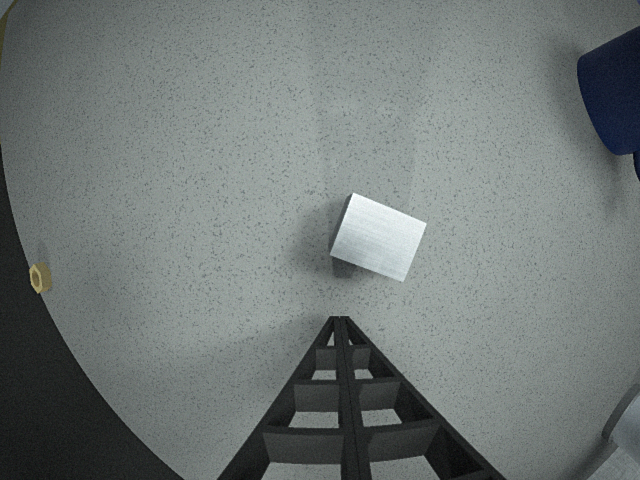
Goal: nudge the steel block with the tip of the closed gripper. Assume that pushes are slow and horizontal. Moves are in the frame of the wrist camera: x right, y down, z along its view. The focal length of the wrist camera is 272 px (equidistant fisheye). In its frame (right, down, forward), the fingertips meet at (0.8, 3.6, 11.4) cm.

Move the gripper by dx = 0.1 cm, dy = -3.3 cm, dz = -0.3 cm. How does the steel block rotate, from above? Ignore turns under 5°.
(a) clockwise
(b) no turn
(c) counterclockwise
a
